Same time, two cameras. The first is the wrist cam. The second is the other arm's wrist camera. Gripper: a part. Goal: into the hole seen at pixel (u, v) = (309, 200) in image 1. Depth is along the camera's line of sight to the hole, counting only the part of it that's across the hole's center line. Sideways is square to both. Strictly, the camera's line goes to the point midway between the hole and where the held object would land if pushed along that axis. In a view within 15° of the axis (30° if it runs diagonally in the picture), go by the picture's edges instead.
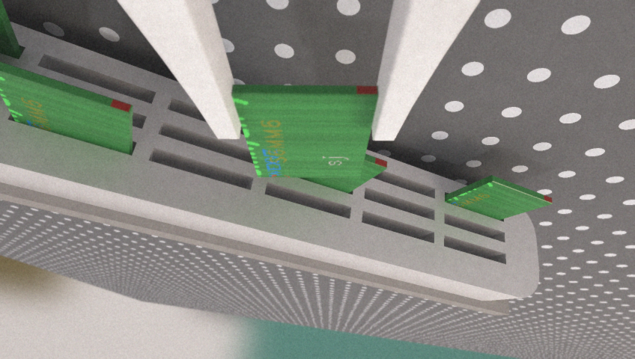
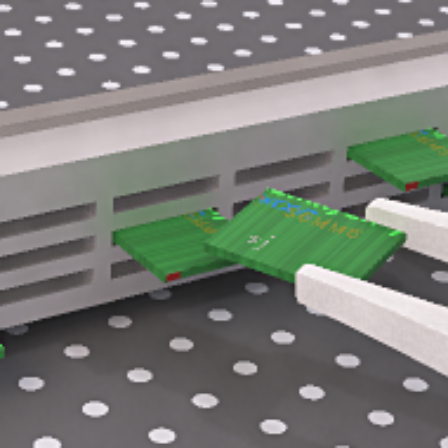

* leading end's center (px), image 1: (309, 174)
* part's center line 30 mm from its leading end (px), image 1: (305, 96)
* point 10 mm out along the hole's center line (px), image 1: (325, 189)
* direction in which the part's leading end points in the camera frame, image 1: [0.00, 0.42, 0.91]
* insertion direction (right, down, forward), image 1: [-0.40, 0.33, 0.85]
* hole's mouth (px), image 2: (167, 193)
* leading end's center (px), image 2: (236, 218)
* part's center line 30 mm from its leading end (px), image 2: (368, 263)
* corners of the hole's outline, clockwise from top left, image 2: (113, 197), (220, 174), (218, 190), (112, 214)
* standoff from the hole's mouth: 15.3 mm
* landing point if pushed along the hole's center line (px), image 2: (194, 189)
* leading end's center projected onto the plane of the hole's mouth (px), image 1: (287, 193)
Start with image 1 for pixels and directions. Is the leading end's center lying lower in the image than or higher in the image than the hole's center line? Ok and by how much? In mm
higher, 1.3 mm
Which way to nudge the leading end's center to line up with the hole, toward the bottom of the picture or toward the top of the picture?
down
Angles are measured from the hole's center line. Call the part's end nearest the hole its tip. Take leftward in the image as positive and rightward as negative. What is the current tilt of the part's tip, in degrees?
-24°
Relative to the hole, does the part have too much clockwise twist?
No.
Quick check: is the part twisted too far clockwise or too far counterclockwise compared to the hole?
counterclockwise
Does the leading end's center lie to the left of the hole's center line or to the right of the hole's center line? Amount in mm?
left, 6.6 mm
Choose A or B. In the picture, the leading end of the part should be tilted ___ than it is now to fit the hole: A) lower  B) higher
B
